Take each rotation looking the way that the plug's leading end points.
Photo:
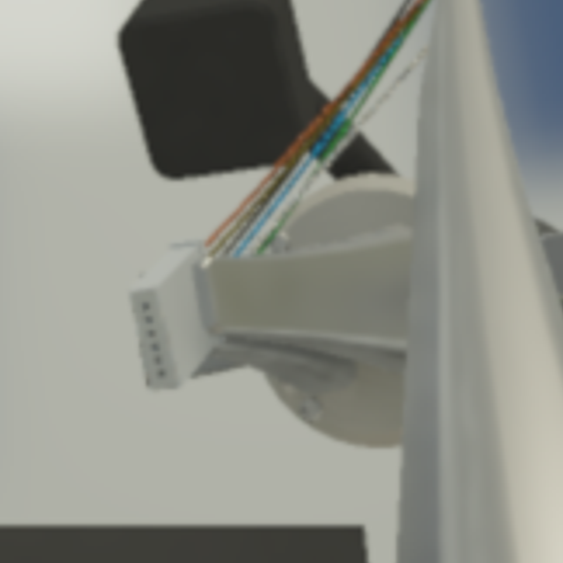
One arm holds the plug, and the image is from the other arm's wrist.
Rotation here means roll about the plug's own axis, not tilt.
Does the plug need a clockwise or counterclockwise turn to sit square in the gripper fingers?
clockwise
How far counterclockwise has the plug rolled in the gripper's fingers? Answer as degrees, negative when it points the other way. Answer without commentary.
+5.9
